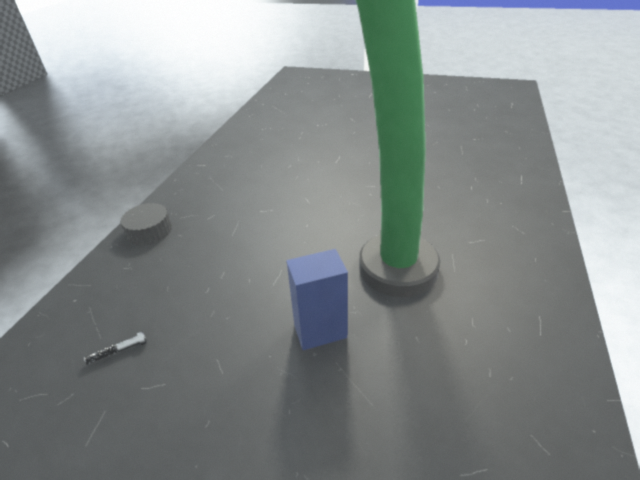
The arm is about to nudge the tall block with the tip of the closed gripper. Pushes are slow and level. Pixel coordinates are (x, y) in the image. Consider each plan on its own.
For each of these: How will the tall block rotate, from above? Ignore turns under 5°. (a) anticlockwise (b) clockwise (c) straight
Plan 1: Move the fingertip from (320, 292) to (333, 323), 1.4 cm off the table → b
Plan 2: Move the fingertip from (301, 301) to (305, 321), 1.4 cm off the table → a
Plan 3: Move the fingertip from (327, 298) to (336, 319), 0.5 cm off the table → b
